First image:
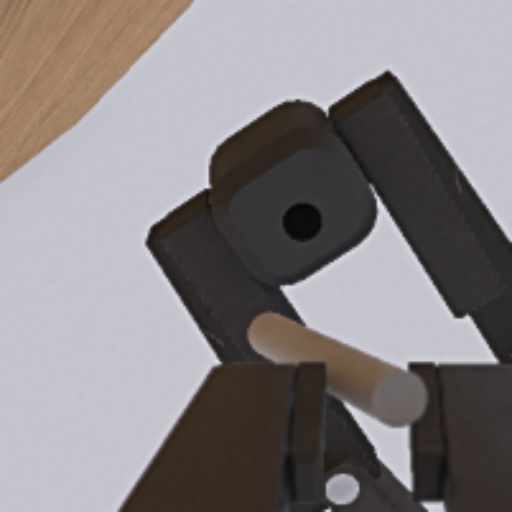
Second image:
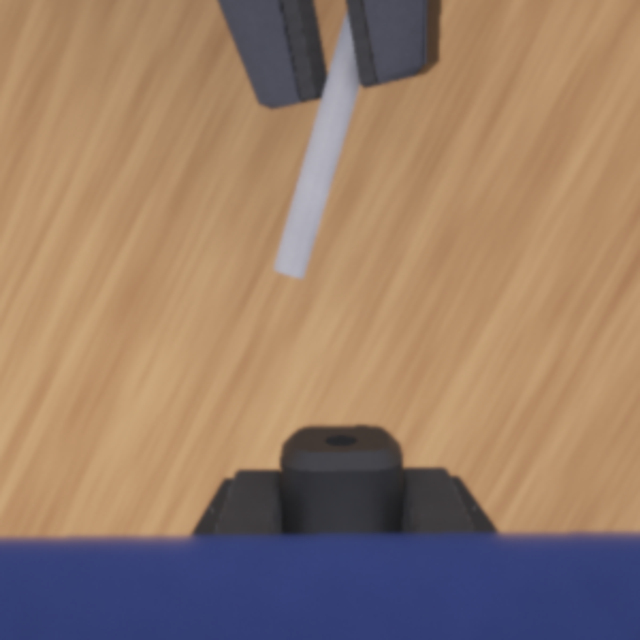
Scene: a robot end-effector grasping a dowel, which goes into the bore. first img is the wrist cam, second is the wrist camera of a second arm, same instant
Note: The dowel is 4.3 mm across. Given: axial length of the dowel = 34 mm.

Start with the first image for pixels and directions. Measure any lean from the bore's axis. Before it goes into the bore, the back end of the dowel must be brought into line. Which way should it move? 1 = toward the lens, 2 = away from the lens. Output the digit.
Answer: 2

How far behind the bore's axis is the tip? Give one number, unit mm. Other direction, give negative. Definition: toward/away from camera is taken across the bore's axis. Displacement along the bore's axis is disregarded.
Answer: 3.1

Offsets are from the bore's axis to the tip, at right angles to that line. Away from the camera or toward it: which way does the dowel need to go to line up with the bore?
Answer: toward
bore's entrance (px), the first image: x=302, y=222
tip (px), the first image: x=269, y=333
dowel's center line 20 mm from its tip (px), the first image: x=334, y=366
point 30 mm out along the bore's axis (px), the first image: x=330, y=309
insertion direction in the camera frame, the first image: [-0.14, -0.42, 0.90]
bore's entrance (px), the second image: x=341, y=440
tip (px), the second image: x=288, y=273
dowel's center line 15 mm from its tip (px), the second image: x=319, y=164
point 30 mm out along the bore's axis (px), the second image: x=339, y=232
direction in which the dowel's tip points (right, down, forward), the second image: [-0.28, 0.93, 0.25]
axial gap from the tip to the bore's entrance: 24.7 mm
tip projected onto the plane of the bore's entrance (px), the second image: x=292, y=442
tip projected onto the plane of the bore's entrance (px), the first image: x=256, y=258

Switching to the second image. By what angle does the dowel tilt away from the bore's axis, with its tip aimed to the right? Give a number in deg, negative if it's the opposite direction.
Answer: -17.7

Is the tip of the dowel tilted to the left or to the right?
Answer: The tip is tilted to the left.
